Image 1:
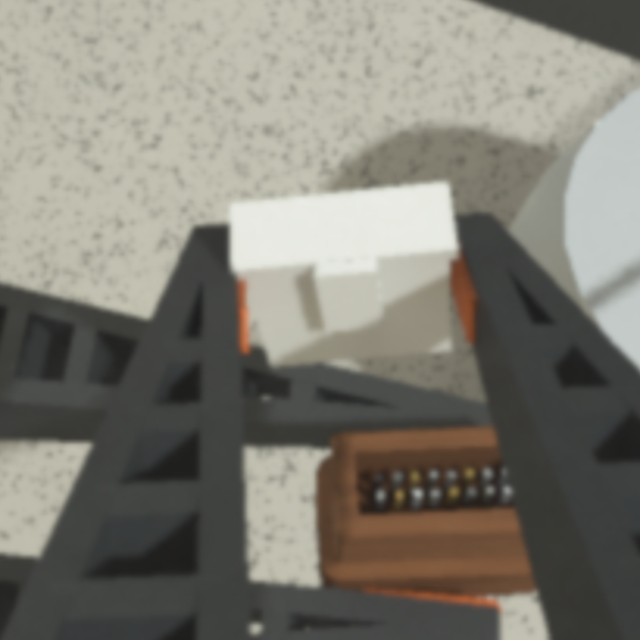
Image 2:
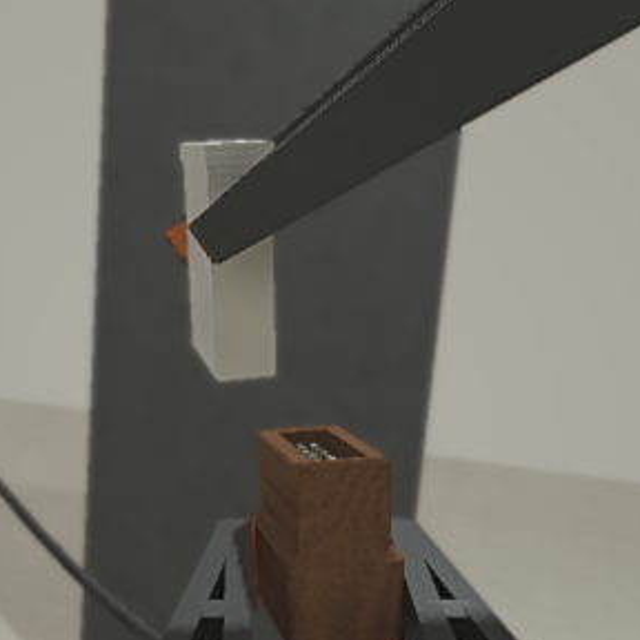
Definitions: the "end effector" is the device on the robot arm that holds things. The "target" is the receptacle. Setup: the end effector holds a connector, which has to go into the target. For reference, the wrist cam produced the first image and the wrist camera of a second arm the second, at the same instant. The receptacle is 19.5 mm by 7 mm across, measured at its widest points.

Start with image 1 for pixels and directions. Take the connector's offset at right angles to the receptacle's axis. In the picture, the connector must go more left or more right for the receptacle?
More right
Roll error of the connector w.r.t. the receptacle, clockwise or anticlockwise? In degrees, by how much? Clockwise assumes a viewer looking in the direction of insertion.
0°
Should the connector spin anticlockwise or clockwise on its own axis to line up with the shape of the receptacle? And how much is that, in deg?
0°
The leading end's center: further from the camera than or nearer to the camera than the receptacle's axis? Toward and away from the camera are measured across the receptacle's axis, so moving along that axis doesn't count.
further
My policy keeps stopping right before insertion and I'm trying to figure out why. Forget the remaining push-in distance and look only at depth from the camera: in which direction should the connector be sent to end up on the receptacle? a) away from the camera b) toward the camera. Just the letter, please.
b
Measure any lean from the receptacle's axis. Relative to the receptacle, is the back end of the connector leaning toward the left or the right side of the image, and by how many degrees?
Toward the left side, 6 degrees
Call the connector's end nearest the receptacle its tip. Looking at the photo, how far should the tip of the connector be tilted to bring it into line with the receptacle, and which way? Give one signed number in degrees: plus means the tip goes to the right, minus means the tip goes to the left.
-6°
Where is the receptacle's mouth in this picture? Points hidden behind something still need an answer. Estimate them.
(445, 479)
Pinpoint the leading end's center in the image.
(358, 331)
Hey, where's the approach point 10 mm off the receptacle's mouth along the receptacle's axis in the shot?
(454, 449)
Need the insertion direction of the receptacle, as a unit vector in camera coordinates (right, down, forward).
[0.03, 0.54, 0.84]
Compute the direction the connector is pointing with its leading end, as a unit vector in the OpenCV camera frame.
[0.14, 0.54, 0.83]
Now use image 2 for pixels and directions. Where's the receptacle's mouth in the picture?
(319, 443)
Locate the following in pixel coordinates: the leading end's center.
(231, 360)
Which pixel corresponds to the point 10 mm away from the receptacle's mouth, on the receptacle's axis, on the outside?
(316, 366)
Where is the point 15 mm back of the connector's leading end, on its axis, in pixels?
(226, 228)
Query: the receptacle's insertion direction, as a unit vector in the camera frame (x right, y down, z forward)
[0.04, 0.98, 0.21]
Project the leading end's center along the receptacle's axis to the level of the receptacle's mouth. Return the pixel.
(236, 465)
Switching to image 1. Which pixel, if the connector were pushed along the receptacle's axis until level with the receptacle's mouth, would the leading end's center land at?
(353, 375)
